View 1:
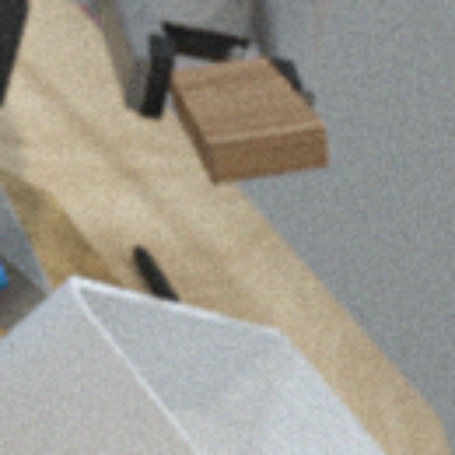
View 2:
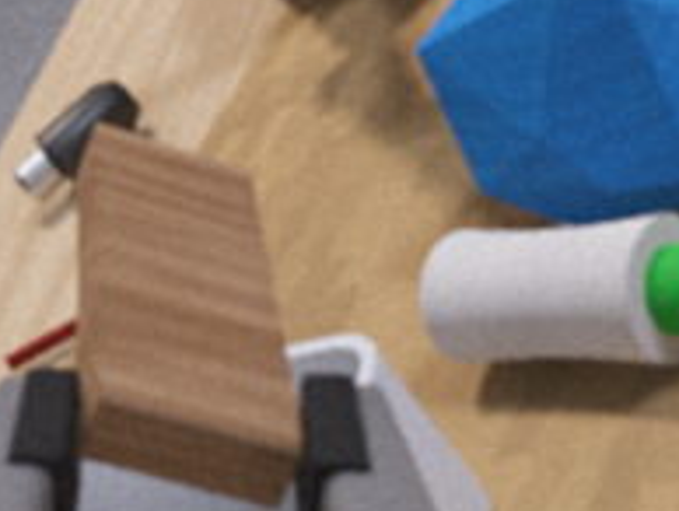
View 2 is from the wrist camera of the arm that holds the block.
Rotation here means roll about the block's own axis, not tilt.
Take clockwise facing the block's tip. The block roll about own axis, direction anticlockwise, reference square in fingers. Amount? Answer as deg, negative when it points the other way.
+19
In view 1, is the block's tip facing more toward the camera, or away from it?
toward
